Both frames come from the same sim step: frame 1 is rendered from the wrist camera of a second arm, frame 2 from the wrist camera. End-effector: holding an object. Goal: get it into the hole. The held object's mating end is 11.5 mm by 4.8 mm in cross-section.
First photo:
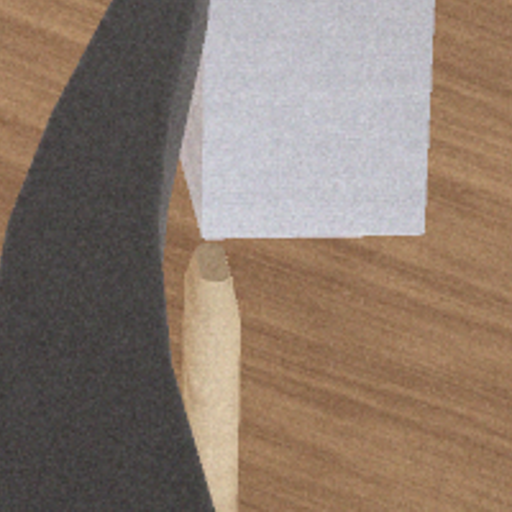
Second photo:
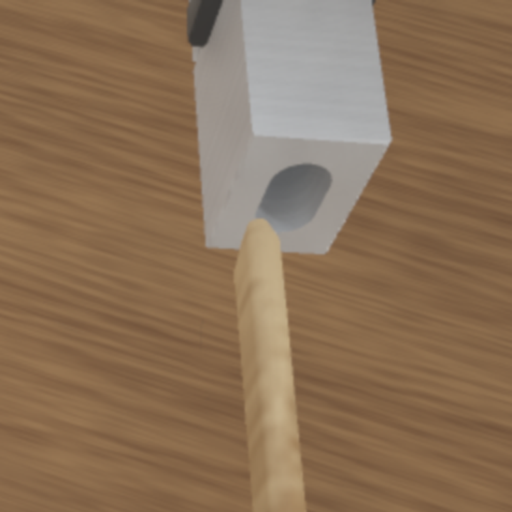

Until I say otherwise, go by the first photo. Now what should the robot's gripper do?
Turn the object 3° clockwise, as seen from its rear end. Move the object 6.7 mm right and 4.0 mm away from the camera. Then guide it straight in.
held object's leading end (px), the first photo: (212, 262)
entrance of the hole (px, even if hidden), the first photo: (283, 166)
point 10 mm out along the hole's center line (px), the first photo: (281, 259)
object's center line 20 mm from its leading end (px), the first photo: (209, 443)
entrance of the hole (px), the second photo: (292, 199)
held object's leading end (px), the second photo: (254, 233)
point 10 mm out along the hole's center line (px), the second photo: (298, 256)
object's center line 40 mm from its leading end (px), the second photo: (276, 490)
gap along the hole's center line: 8.5 mm
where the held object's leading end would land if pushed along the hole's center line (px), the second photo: (250, 184)
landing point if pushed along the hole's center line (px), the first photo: (213, 182)
